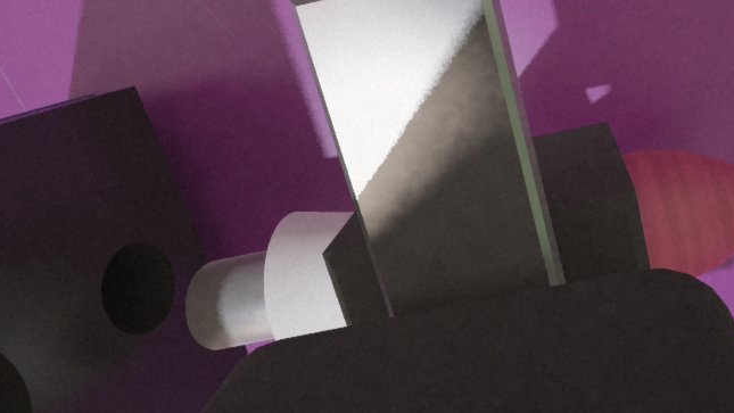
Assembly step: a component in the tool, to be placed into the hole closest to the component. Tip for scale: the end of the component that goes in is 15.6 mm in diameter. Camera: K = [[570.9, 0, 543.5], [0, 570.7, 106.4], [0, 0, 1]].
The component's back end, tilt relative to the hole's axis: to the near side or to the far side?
Far side
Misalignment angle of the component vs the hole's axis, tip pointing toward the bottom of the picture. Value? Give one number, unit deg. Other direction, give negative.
-1
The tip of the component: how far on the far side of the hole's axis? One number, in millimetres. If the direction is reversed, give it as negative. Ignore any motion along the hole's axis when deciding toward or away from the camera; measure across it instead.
4.2
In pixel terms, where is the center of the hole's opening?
(141, 287)
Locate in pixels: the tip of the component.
(214, 305)
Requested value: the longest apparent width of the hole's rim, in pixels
93
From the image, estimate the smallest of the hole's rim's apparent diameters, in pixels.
74
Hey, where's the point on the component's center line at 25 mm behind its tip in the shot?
(344, 278)
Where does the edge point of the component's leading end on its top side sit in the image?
(210, 263)
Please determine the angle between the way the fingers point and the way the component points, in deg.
90
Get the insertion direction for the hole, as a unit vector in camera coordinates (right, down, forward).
[-0.97, 0.22, 0.09]
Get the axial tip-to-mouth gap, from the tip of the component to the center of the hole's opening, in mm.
10.4
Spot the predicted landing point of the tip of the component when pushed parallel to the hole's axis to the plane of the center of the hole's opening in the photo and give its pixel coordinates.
(162, 315)
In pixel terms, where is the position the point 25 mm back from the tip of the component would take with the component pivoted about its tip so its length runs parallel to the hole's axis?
(342, 277)
